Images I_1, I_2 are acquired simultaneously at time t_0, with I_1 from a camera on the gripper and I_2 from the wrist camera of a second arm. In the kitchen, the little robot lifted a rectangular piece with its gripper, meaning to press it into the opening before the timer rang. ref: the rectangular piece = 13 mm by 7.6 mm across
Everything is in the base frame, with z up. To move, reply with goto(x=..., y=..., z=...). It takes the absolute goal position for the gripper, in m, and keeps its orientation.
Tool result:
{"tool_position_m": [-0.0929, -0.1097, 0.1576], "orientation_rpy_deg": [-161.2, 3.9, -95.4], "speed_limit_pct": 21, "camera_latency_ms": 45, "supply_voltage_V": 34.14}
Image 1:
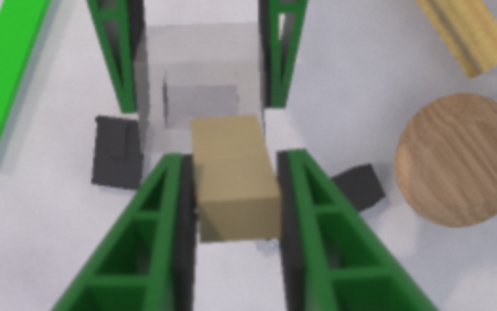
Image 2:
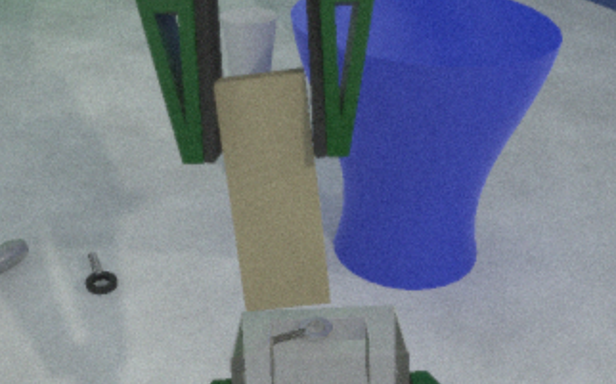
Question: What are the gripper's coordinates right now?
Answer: [-0.0929, -0.1097, 0.1576]

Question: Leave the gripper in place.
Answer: goto(x=-0.0929, y=-0.1097, z=0.1576)
